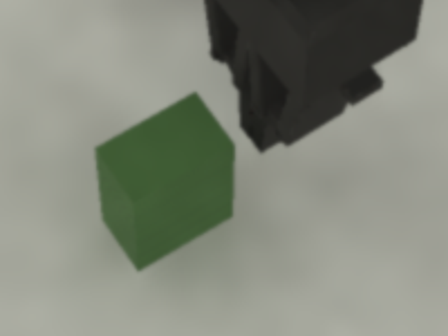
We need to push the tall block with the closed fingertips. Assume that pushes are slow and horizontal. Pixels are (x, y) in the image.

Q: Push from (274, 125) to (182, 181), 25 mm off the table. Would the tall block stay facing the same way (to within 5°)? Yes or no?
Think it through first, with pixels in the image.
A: In the image, it goes mostly left.
The center of mass is at (166, 183). Projected to the push's height, it's at (166, 190).
The push's line passes through the center of mass.
Pushing left, through the center of mass, slides it with almost no turn.
Answer: Yes
